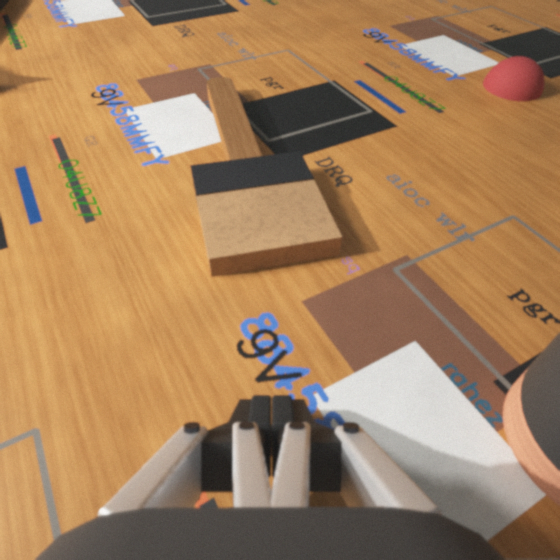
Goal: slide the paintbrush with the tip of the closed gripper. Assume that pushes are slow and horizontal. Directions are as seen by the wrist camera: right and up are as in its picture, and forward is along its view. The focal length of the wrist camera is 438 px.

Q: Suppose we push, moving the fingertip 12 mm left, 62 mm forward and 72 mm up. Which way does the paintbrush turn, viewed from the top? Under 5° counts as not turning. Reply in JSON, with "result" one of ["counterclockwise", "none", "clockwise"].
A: {"result": "none"}
